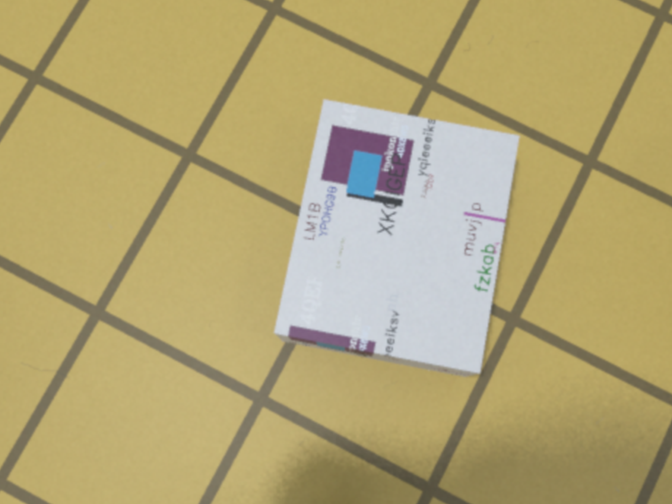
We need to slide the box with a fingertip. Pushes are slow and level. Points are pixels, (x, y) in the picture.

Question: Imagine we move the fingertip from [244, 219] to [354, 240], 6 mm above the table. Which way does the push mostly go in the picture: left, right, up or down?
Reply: right

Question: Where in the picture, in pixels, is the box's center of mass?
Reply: [396, 242]

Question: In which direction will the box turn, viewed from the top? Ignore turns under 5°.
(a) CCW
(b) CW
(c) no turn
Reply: c
